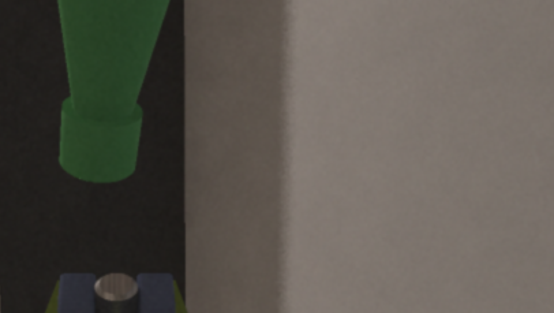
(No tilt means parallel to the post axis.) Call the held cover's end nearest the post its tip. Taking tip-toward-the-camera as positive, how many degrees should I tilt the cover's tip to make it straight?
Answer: 5 degrees

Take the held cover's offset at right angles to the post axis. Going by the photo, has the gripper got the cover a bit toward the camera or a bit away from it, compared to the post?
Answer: A bit away from the camera, 8 mm.

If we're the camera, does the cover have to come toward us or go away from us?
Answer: toward us

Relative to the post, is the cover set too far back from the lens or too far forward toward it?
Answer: Too far back from the lens, 8 mm.

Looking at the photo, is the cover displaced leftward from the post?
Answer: Yes

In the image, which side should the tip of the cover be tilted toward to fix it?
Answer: Right

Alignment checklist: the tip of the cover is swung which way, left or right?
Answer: left
